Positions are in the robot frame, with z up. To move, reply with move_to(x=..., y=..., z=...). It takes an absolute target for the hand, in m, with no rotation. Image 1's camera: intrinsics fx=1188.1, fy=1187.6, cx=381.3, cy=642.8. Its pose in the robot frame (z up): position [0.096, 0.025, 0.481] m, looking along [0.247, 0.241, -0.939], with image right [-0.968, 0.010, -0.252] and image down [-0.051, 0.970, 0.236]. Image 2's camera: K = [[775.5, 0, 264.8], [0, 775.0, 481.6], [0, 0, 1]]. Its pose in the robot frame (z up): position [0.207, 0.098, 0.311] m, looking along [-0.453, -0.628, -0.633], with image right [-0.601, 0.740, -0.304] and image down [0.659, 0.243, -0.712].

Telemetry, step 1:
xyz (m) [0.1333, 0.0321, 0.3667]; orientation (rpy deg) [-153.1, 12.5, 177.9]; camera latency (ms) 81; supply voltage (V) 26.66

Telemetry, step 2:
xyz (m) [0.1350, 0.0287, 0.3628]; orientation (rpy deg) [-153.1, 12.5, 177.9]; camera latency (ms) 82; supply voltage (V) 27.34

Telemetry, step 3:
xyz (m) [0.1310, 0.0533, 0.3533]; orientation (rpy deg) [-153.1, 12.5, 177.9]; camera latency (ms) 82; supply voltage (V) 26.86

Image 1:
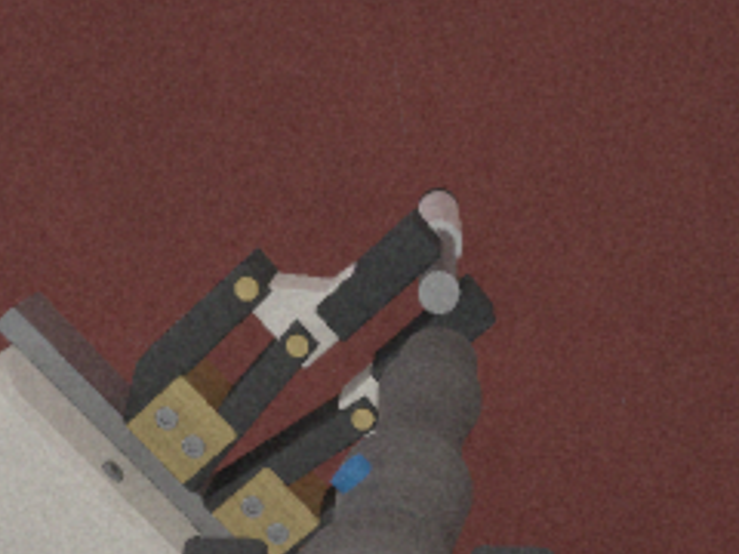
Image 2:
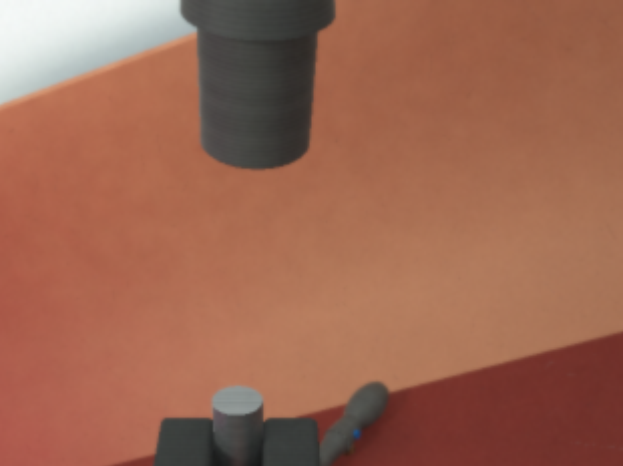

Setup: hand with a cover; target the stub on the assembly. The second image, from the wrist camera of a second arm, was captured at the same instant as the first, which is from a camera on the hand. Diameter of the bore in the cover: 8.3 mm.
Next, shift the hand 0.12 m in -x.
move_to(x=0.0110, y=0.0533, z=0.3533)

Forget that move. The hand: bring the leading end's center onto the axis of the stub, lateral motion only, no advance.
move_to(x=0.1306, y=0.0490, z=0.3542)

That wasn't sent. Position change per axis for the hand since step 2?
[-0.0040, 0.0246, -0.0095]
